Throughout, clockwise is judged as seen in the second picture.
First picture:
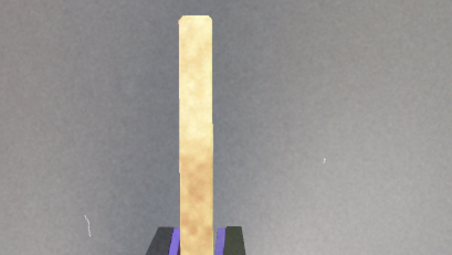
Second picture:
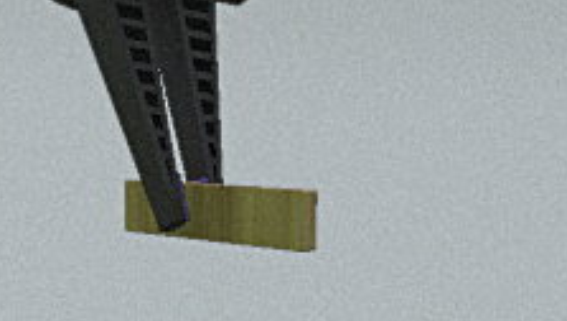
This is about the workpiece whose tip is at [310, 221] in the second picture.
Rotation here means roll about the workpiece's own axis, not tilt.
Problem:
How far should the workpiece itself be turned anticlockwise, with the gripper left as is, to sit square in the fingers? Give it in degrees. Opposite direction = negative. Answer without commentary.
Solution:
-7

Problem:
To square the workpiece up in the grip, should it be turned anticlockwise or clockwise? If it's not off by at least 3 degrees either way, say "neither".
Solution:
Clockwise

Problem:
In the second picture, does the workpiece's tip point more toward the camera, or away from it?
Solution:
Toward
